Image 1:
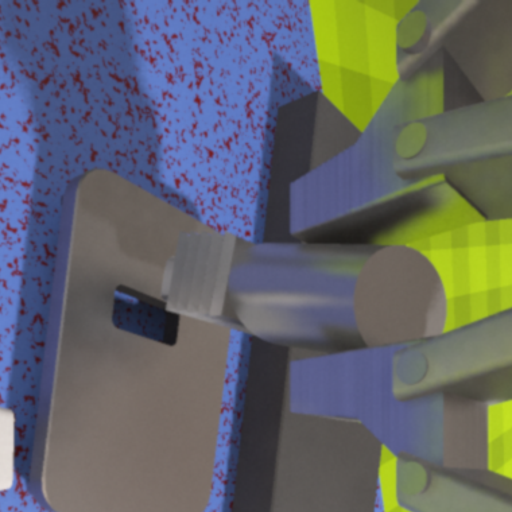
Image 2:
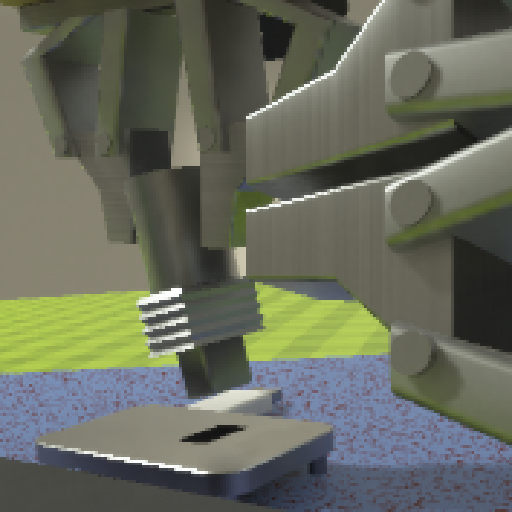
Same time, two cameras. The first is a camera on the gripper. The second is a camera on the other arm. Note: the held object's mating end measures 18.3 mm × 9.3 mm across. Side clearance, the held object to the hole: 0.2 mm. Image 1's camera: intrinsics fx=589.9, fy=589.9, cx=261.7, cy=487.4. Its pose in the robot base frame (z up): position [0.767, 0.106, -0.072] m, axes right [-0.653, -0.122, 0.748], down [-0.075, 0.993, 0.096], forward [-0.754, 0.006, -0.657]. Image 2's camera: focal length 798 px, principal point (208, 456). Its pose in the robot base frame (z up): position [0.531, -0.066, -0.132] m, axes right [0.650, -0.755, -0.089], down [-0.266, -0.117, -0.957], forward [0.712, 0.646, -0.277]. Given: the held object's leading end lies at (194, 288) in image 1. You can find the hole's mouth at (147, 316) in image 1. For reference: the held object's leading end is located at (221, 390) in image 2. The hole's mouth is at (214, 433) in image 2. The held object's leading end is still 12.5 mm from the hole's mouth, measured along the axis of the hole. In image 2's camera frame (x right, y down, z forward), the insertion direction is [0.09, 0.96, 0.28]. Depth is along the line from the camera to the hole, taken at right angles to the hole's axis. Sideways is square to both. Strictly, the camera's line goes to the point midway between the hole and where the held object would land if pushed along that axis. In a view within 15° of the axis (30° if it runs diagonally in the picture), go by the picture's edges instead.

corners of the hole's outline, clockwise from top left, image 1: (116, 282), (181, 308), (176, 348), (110, 326)
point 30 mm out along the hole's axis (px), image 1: (242, 302)
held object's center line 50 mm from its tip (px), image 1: (388, 306)
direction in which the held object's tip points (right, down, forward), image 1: [-0.71, -0.28, 0.64]
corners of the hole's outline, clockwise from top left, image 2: (176, 440), (222, 423), (250, 426), (204, 444)
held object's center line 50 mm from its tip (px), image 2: (174, 190)
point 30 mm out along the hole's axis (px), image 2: (203, 319)
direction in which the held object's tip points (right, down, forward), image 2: [0.23, 0.96, 0.15]
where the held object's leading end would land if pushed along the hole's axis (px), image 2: (225, 438)
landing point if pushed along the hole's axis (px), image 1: (159, 295)
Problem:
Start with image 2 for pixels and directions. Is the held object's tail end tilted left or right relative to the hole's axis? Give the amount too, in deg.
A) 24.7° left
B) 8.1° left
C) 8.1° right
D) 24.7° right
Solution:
B
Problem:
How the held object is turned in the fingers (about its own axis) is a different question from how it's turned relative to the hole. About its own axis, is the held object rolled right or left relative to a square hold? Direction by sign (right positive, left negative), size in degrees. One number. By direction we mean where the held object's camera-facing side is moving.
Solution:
-0.2
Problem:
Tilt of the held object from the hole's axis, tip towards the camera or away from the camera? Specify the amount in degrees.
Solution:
towards, 7.1°
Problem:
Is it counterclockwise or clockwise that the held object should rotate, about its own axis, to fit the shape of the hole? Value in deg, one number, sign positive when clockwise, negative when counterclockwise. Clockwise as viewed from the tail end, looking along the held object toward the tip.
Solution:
4.3
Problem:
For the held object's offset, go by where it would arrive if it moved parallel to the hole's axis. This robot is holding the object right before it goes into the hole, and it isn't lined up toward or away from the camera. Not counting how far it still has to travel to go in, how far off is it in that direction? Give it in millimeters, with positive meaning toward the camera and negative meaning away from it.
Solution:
+5.7 mm
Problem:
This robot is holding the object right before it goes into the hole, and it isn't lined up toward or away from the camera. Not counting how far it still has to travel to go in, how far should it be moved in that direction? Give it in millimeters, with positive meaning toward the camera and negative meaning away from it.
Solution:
-5.7 mm
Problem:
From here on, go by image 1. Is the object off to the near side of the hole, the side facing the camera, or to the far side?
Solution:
far
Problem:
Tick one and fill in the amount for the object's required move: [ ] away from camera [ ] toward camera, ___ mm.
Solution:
Toward camera, 4.6 mm
